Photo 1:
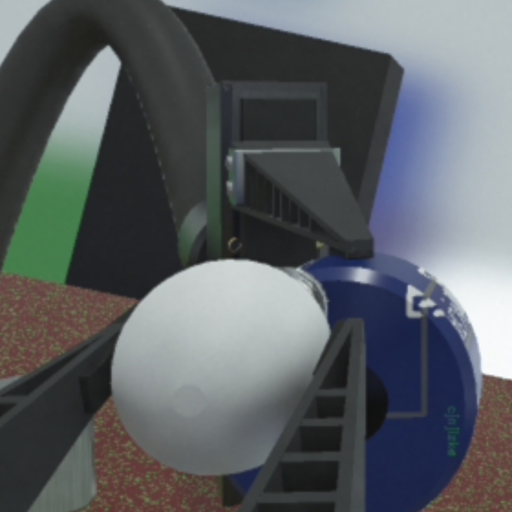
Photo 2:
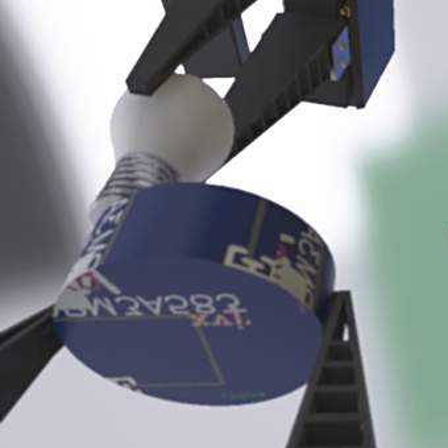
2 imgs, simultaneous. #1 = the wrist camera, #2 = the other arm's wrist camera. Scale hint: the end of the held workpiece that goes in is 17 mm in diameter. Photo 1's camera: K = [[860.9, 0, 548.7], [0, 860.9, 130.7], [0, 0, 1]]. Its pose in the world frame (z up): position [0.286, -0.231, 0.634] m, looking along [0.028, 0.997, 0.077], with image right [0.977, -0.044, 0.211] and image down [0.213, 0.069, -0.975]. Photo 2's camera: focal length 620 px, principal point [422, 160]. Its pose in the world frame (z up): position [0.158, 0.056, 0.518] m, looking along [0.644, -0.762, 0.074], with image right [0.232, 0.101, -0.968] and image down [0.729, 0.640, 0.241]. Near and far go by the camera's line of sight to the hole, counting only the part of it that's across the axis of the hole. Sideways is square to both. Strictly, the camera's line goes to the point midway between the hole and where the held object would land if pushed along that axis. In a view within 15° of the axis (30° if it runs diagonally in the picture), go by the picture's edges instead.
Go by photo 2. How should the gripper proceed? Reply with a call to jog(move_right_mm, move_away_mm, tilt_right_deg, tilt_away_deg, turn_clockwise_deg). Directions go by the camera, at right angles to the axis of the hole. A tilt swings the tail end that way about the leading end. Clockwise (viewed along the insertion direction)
jog(23.5, -0.4, -2, 0, 0)
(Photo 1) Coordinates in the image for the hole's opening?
[345, 403]
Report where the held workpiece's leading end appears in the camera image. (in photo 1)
[287, 306]
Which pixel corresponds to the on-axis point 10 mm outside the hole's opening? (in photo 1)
[334, 420]
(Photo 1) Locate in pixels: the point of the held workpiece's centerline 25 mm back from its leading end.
[249, 342]
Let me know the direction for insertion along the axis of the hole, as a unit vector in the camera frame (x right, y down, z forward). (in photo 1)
[-0.02, -0.02, 1.00]
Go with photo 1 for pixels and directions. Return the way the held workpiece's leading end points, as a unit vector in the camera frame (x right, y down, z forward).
[-0.05, -0.04, 1.00]
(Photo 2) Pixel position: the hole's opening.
[218, 263]
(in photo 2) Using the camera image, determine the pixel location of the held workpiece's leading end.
[123, 224]
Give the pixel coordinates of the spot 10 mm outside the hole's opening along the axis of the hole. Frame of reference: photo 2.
[227, 233]
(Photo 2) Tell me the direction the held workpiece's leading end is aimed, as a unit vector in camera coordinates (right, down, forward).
[-0.01, 0.64, -0.77]
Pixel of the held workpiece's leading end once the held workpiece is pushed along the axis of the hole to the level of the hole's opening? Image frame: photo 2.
[118, 236]
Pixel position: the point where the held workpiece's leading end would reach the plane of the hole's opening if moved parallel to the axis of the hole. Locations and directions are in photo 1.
[292, 302]
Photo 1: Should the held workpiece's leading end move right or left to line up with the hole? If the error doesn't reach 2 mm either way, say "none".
right
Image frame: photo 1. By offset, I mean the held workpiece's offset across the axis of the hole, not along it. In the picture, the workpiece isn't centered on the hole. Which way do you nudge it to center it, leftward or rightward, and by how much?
Rightward, 10.8 mm
